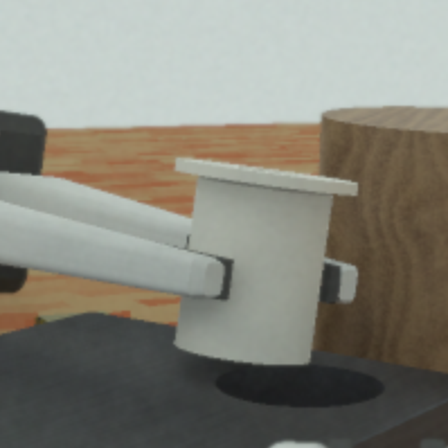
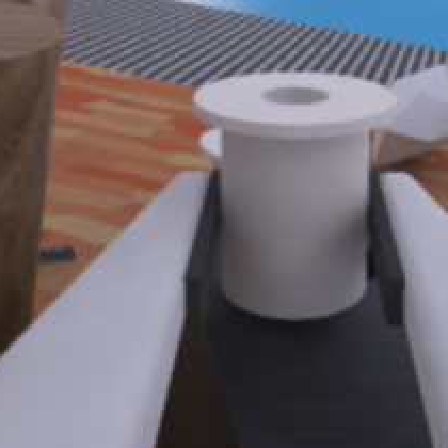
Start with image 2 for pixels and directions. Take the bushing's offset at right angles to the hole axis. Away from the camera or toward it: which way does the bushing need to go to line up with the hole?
away

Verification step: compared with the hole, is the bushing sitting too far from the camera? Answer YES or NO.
NO

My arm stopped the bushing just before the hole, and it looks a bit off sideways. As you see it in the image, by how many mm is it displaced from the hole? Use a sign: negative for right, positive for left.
+1.1 mm

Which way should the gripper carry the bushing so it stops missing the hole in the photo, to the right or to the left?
It should carry it to the right.

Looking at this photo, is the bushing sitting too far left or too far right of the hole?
It's sitting too far left.

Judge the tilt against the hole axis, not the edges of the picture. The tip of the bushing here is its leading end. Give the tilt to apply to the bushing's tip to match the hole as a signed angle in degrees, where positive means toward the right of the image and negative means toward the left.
-8°

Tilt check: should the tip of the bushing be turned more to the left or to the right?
left

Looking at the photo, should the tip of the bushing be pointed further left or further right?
It should be pointed further left.
